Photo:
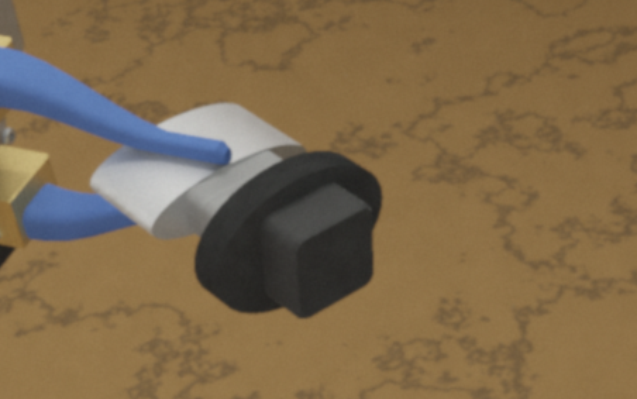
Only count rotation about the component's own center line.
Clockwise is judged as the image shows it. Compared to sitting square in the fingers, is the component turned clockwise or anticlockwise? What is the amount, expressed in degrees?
Clockwise, 6 deg
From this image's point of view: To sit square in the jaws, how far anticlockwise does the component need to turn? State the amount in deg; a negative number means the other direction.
6
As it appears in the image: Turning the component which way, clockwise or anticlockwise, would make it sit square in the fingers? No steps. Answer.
Anticlockwise
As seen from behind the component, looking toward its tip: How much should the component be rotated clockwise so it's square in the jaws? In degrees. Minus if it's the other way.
6
